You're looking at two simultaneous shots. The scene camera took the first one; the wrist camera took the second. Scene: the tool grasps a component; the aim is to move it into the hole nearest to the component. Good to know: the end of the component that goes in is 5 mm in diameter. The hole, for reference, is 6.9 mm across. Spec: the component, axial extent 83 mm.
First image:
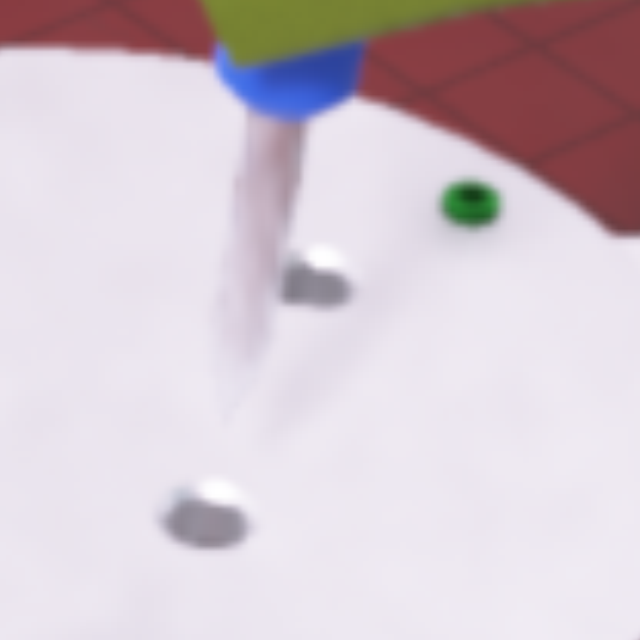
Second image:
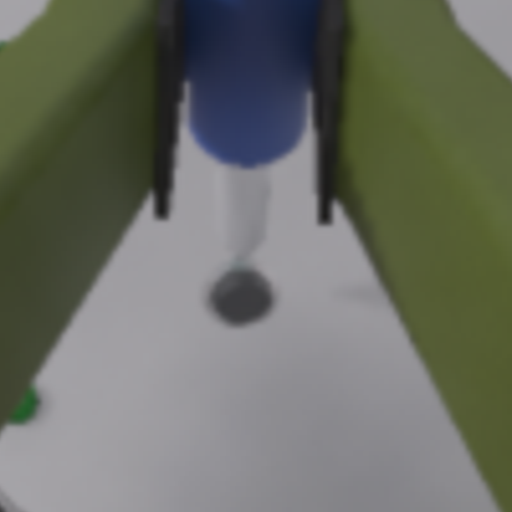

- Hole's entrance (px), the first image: (207, 516)
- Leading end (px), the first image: (225, 422)
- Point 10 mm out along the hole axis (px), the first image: (217, 414)
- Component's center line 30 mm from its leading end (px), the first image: (283, 89)
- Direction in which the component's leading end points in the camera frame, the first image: [-0.18, 0.87, 0.45]
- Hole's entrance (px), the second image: (241, 292)
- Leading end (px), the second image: (241, 259)
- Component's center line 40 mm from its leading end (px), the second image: (249, 62)
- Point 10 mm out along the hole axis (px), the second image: (231, 251)
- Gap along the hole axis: 8.7 mm
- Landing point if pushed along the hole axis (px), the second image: (250, 295)
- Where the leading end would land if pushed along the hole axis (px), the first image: (217, 510)

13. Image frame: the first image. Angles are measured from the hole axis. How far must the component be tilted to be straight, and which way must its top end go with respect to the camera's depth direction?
6 degrees, top end toward the camera

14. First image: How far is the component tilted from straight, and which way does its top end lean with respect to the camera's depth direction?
6 degrees, top end away from the camera

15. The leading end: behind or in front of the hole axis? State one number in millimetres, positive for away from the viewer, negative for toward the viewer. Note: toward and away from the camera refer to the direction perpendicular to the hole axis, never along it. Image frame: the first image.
+0.8

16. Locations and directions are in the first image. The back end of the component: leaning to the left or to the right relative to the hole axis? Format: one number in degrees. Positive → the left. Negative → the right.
-4

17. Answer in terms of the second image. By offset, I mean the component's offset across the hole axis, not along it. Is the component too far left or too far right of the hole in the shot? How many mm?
Right, 0.9 mm

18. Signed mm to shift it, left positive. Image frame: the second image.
0.9 mm
